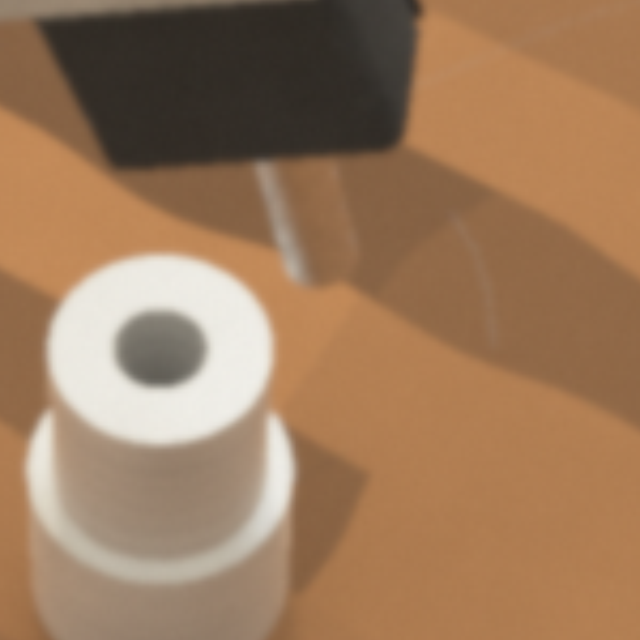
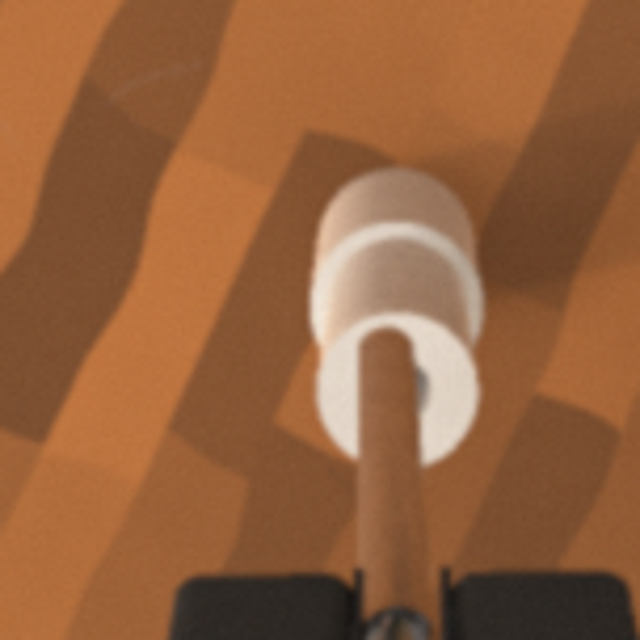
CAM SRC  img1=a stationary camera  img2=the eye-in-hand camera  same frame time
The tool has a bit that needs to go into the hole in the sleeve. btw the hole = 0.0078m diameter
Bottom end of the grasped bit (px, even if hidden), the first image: (322, 261)
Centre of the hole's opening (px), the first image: (160, 348)
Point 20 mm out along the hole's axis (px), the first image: (160, 208)
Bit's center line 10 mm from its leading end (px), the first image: (302, 190)
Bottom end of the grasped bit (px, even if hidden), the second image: (385, 347)
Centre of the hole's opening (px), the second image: (397, 391)
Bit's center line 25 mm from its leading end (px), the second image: (394, 569)
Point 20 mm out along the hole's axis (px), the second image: (398, 514)
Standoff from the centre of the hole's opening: 14 mm
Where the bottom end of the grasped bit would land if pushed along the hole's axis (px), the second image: (386, 281)
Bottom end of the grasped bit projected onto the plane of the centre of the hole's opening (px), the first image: (318, 355)

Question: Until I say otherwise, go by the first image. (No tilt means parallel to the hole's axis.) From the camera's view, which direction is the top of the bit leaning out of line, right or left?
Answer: Left

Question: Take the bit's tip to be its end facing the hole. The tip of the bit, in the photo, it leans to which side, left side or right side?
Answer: right

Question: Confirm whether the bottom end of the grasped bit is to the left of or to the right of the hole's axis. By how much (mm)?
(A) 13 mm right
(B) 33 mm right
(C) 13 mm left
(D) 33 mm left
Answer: A

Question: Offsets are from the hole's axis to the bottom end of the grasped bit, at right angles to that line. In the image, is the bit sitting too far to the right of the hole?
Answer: Yes

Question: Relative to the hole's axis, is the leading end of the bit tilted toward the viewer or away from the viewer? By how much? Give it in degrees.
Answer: Away, 1°

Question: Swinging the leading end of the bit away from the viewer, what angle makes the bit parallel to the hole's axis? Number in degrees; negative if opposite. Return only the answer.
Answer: -1

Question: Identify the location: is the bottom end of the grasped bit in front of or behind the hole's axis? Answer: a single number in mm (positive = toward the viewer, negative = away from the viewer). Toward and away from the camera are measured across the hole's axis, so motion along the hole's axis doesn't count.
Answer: 0
